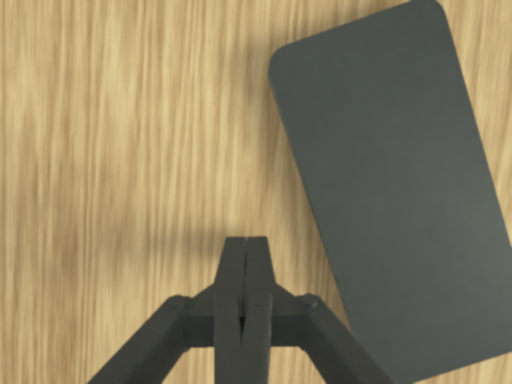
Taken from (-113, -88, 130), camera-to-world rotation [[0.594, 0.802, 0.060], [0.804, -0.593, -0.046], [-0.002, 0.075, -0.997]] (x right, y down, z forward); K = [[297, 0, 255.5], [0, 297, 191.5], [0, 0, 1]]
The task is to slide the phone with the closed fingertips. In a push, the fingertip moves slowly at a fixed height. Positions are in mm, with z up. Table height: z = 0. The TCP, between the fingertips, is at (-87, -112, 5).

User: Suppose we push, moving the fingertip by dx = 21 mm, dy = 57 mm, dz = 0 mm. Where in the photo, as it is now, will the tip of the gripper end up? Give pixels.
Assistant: (384, 210)

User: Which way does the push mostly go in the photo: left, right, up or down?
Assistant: right

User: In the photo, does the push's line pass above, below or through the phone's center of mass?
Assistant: Through it

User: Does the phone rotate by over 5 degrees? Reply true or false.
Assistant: false
